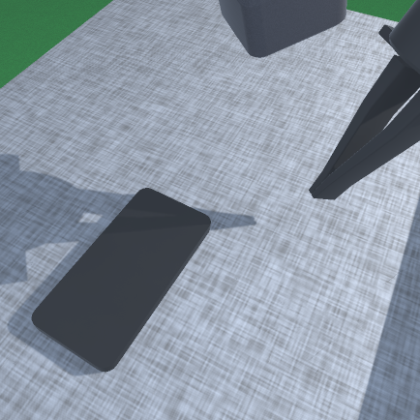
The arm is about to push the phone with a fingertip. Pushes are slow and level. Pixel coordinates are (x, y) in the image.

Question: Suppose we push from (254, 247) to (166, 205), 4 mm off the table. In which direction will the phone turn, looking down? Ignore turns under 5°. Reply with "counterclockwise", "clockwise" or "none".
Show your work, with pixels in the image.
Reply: In the image, it goes mostly left.
The center of mass is at (128, 268).
The push's line passes above the center of mass.
Pushing left, above the center of mass, turns it counterclockwise.
Answer: counterclockwise
